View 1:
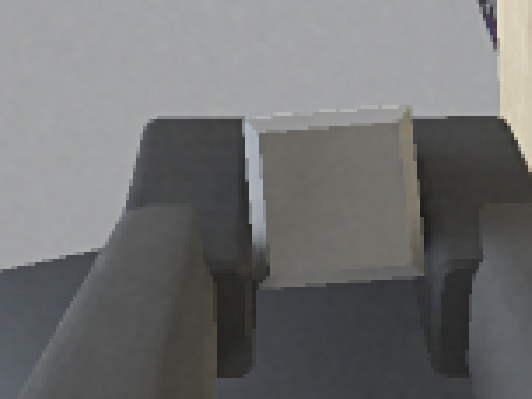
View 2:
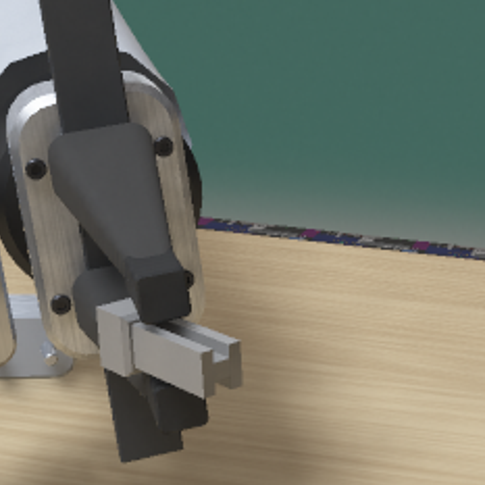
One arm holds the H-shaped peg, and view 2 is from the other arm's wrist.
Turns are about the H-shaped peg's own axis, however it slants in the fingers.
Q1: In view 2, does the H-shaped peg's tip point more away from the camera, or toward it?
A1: toward
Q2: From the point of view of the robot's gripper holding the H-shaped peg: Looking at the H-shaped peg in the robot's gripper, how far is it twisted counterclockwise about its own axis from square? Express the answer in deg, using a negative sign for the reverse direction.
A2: 4
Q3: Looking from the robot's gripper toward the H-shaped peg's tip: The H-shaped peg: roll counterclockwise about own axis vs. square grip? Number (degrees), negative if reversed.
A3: 4
